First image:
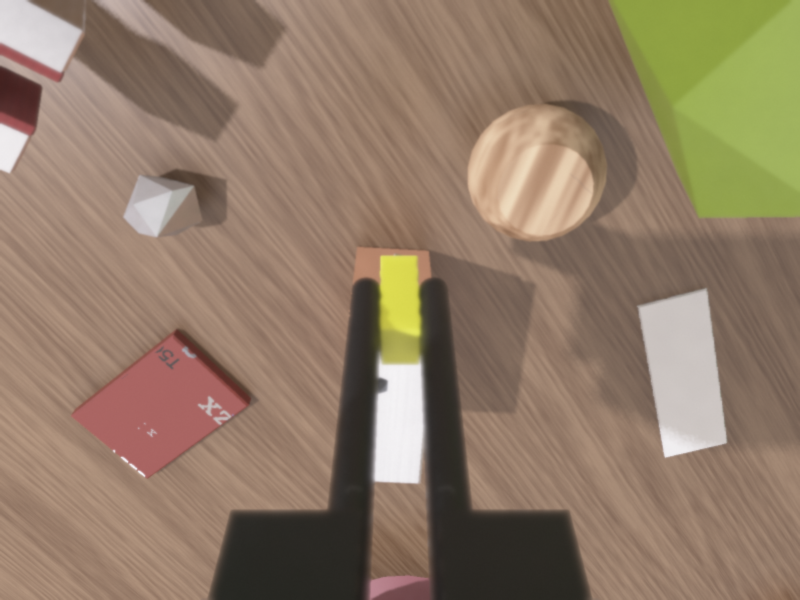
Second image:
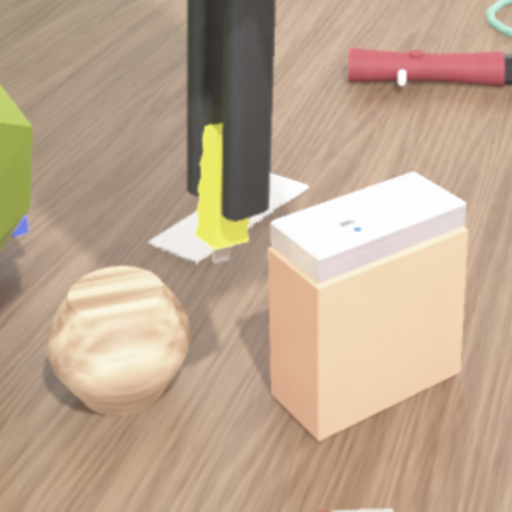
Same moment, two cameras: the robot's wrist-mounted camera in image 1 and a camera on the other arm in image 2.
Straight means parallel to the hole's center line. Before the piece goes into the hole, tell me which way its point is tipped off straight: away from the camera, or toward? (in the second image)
Toward
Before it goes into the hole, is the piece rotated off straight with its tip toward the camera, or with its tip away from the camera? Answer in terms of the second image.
It's rotated with its tip toward the camera.
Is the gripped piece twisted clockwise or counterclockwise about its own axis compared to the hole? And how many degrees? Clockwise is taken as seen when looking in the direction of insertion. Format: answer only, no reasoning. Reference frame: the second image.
3.5 deg counterclockwise
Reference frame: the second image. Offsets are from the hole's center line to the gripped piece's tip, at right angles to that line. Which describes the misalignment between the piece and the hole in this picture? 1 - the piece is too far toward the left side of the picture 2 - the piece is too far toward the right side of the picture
1
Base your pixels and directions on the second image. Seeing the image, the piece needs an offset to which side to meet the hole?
The right
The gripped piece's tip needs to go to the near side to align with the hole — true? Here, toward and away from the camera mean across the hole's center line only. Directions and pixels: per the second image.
no
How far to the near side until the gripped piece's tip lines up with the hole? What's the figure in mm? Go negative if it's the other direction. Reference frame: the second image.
-16.2
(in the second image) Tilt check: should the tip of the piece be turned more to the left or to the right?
right
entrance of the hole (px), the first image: (382, 385)
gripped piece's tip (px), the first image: (399, 261)
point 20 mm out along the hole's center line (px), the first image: (381, 437)
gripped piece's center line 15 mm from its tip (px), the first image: (399, 301)
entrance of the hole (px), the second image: (346, 222)
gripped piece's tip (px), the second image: (219, 259)
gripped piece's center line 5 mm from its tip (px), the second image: (221, 238)
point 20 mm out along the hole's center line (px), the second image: (347, 143)
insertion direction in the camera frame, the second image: [0.01, 0.94, 0.35]
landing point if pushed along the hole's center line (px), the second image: (219, 263)
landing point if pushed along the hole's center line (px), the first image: (399, 259)
